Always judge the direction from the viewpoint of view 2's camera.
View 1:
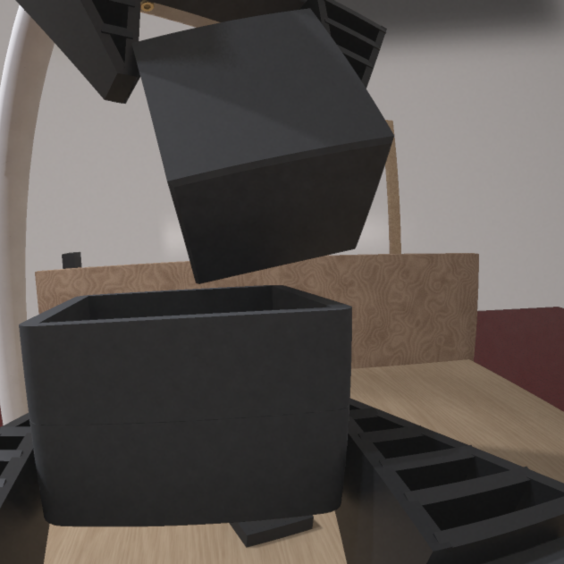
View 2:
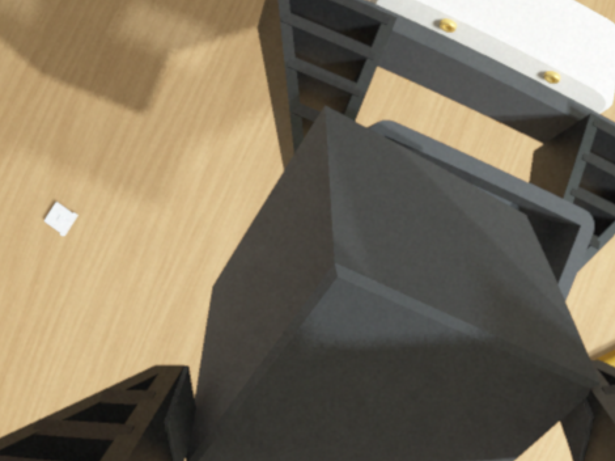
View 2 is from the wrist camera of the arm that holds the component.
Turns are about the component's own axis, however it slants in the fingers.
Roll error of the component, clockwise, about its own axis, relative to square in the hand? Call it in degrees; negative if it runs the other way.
32.7

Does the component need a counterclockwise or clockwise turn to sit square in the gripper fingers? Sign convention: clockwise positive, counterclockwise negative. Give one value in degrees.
-32.7
